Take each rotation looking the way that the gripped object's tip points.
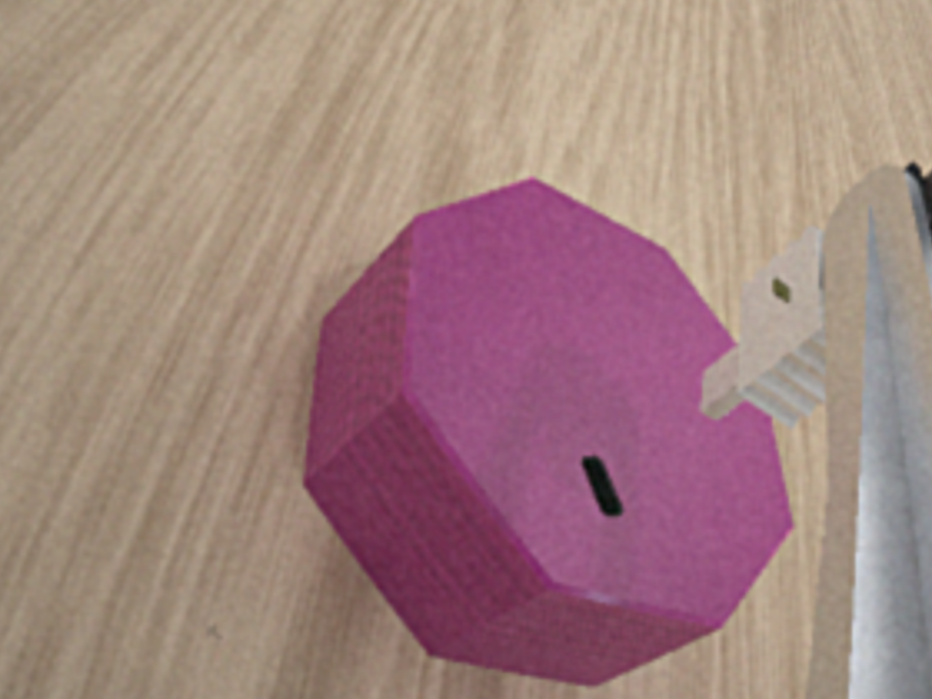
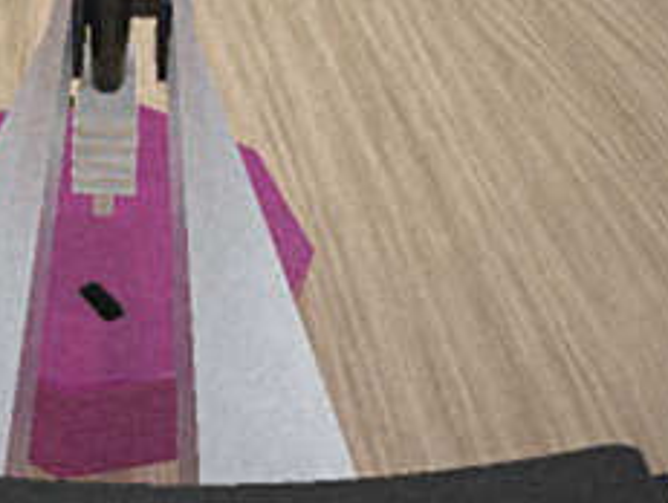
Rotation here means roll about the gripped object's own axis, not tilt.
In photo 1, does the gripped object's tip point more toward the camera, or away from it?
away
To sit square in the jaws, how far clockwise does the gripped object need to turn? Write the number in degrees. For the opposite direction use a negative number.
0
